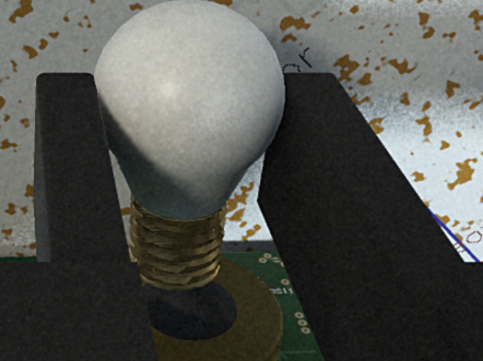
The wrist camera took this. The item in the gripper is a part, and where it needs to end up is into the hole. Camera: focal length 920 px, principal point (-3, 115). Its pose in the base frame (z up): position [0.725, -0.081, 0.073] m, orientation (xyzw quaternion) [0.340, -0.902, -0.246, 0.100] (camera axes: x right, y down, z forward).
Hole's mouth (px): (186, 305)
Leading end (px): (174, 261)
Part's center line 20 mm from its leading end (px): (183, 134)
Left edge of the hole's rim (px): (137, 298)
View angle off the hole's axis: 48 deg
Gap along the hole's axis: 0.61 cm
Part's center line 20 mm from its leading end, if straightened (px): (187, 131)
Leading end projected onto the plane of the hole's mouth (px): (170, 297)
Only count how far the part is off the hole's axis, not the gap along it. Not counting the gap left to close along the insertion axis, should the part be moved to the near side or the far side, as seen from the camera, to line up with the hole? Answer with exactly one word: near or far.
near
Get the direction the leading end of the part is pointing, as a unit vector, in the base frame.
[-0.70, 0.71, -0.03]
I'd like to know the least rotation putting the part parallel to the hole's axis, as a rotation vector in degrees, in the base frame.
[1, 1, -2]
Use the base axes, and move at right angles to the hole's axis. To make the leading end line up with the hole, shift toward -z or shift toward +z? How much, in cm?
0.16 cm +z
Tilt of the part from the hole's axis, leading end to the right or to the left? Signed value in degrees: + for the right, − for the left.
1
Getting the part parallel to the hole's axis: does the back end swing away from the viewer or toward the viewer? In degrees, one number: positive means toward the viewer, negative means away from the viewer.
-2
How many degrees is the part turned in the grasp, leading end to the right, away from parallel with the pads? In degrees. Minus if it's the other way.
3
